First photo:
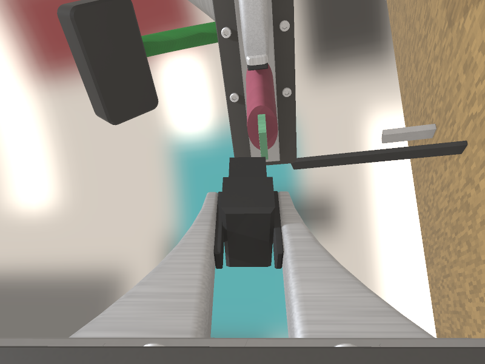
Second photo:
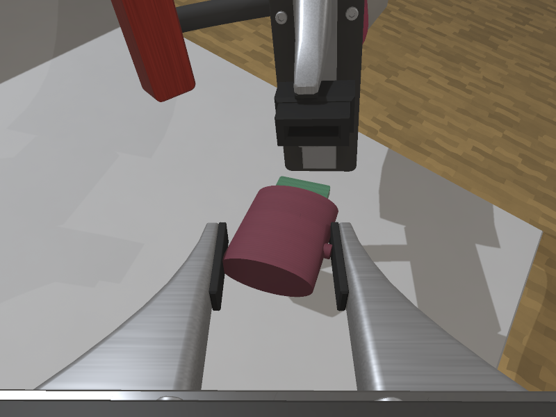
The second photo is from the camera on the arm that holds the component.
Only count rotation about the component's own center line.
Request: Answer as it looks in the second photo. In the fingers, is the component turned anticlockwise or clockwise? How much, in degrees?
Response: 0.1° anticlockwise
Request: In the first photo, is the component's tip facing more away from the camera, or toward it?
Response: toward
